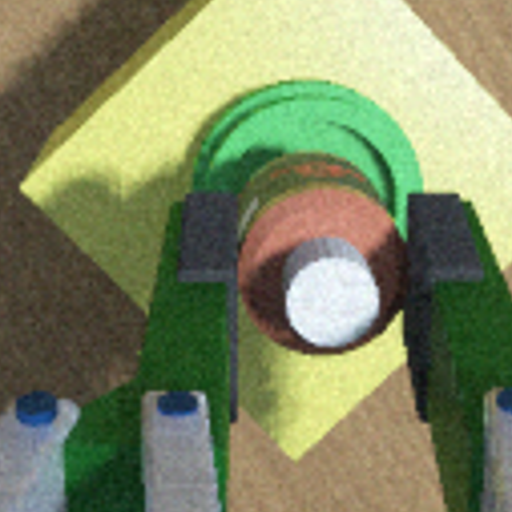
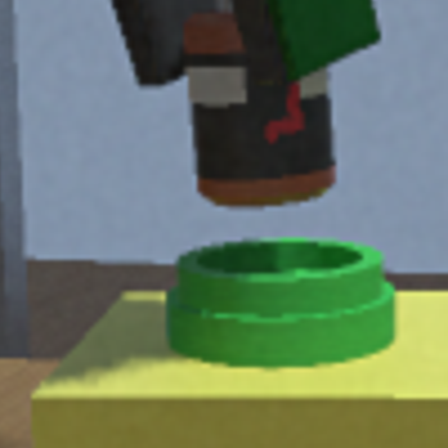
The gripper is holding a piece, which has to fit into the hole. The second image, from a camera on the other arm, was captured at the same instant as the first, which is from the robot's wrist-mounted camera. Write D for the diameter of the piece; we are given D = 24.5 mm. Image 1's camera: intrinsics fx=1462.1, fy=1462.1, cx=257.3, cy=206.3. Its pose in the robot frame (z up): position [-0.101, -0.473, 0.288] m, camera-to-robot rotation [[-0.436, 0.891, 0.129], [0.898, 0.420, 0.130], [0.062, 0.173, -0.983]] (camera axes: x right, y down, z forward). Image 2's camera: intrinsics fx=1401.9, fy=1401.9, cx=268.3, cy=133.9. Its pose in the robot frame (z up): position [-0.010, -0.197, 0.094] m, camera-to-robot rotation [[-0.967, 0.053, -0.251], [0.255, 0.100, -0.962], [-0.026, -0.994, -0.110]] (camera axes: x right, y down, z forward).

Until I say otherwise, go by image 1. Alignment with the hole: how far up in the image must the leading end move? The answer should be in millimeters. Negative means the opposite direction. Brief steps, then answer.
Leading end at (308, 222), hole at (311, 205)
Gap along the axis ≈ 10.8 mm
Pushed straight in, it lands at (302, 210)
Its miss has a component of 5.3 px down in the image
Scale that way ≈ 5.82 px/mm
Offset = 5.3 / 5.82 = 0.9 mm
Answer: 0.9
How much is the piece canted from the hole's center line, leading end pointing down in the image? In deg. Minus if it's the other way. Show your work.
Leading end at (308, 222)
30 mm back along its center line: (323, 271)
If it were straight, that would be at (328, 261)
The difference has a component of 10.6 px down in the image
At about 6.89 px/mm, that's 10.6 / 6.89 = 1.5 mm
Its rear end leans asin(1.5 / 30) = 3° that way, so its leading end points up in the image
Answer: -3
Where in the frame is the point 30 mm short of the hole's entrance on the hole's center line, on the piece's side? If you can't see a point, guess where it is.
(331, 239)
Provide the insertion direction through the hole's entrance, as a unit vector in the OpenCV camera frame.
[-0.06, -0.17, 0.98]
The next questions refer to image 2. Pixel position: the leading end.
(267, 196)
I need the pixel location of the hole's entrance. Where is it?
(279, 257)
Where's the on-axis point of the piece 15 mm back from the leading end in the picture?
(260, 112)
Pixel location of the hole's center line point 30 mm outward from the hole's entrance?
(275, 88)
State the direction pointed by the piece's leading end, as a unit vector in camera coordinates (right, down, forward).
[0.08, 0.99, 0.12]
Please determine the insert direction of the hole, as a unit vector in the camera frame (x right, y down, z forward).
[0.03, 0.99, 0.11]
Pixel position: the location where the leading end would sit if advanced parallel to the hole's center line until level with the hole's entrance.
(269, 257)
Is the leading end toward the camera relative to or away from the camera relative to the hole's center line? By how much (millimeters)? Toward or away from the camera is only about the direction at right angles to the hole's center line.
Away, 0.6 mm
